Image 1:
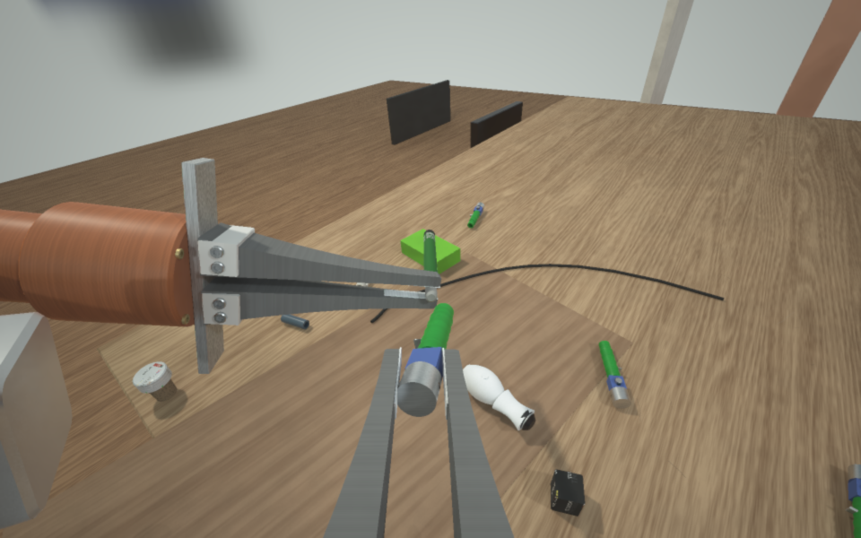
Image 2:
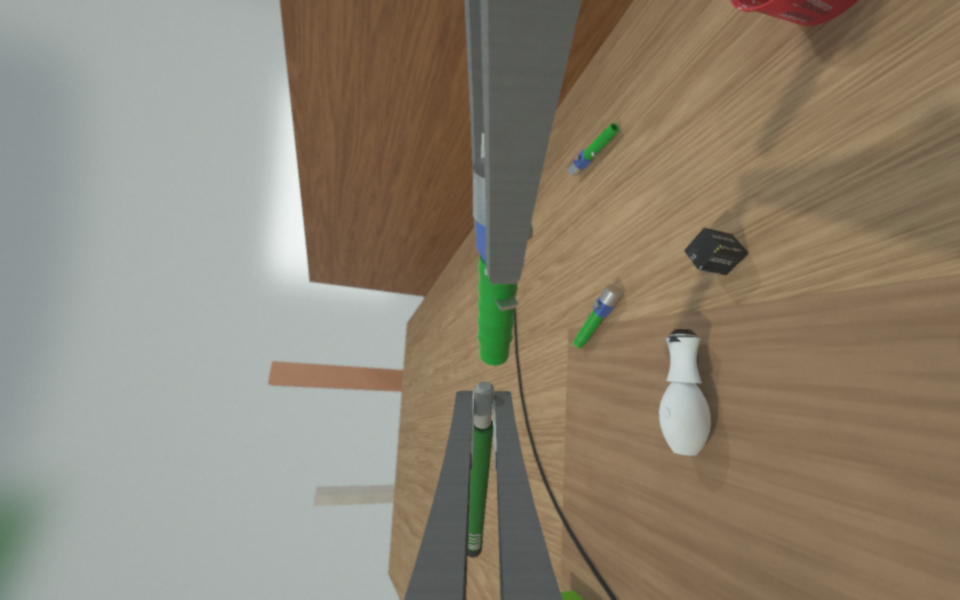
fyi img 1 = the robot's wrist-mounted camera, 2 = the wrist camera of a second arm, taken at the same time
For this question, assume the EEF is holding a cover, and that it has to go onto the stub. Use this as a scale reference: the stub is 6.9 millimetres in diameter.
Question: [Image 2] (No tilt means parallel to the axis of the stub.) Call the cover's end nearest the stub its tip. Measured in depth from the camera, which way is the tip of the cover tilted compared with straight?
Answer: Away from the camera

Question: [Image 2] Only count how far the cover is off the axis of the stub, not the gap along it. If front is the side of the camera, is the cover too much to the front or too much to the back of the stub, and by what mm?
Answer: Too much to the back, 7.7 mm.

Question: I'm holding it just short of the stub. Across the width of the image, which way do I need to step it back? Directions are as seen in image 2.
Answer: To the left.

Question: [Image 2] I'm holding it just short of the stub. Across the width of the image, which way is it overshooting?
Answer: To the right.
